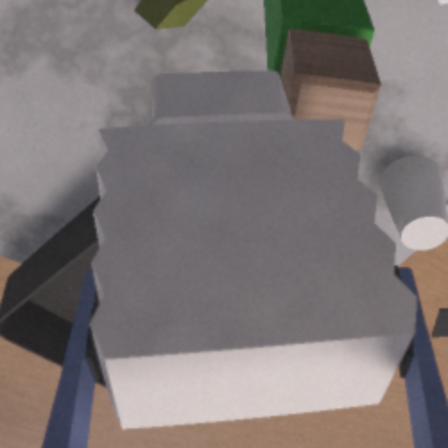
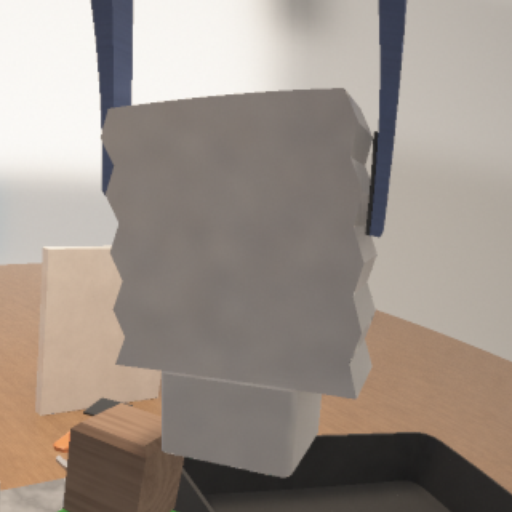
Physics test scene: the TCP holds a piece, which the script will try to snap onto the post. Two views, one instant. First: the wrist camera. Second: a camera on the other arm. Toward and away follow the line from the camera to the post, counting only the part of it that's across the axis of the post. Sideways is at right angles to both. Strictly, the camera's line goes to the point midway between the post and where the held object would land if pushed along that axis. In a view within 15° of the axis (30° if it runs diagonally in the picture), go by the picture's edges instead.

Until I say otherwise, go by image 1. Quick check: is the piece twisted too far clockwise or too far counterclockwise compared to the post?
counterclockwise

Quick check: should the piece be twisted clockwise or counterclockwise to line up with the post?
clockwise

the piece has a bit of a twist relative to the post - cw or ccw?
ccw

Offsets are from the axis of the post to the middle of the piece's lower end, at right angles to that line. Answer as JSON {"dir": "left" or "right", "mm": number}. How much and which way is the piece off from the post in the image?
{"dir": "left", "mm": 31.8}

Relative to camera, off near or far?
Near

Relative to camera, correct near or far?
Far

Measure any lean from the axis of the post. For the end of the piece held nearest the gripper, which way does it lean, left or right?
right

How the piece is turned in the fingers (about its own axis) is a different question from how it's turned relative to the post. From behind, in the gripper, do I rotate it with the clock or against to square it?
against

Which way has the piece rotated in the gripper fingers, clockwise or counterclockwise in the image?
Clockwise
